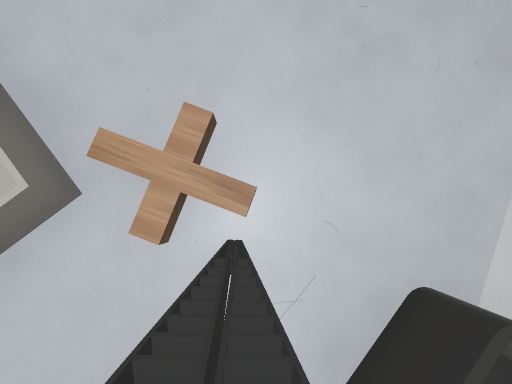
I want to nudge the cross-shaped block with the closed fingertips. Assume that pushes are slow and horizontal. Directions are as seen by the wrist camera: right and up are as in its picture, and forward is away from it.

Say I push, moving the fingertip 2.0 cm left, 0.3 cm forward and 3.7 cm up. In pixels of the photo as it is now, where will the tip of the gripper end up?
(204, 190)

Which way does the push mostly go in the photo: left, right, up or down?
up

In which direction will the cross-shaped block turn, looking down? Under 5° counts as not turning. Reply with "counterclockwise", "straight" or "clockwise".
counterclockwise

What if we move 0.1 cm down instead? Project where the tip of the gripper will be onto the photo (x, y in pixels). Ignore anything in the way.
(234, 250)

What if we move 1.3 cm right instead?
(255, 248)
